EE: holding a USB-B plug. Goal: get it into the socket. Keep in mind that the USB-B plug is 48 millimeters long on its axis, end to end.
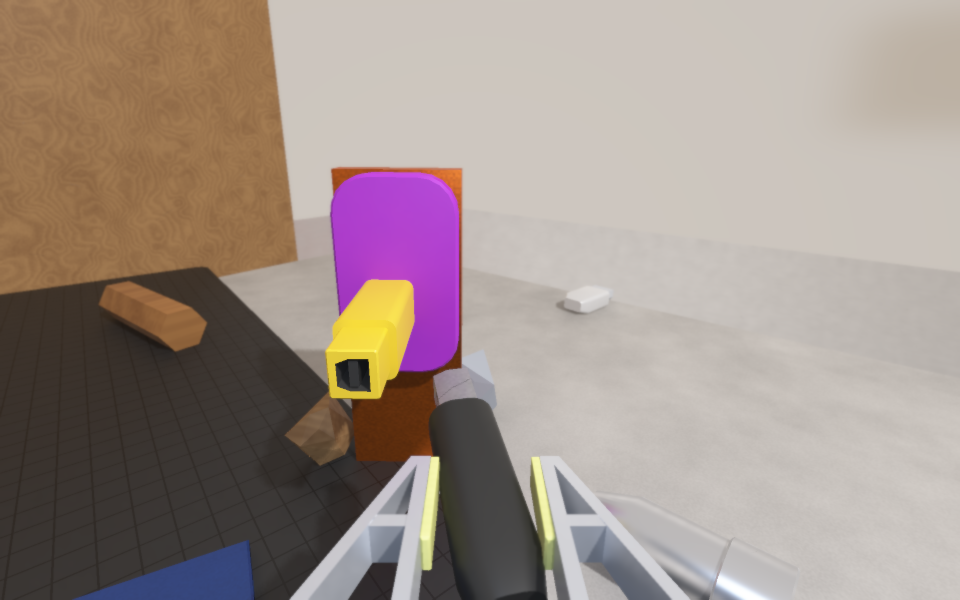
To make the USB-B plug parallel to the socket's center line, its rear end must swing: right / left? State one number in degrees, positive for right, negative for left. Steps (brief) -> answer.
Tip at (450,383)
30 mm back along its center line: (480,497)
If it were straight, that would be at (440,479)
The difference has a component of 45.6 px right
At about 6.21 px/mm, that's 45.6 / 6.21 = 7.3 mm
Its rear end leans asin(7.3 / 30) = 14° that way, so its tip points left
Answer: -14
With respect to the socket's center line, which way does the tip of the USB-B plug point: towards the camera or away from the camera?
towards
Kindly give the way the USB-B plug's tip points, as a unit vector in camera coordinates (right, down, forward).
[-0.21, -0.45, 0.87]
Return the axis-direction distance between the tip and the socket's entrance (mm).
3.4 mm
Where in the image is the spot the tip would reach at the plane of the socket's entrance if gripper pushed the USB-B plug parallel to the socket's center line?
(451,376)
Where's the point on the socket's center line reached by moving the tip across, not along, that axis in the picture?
(349,383)
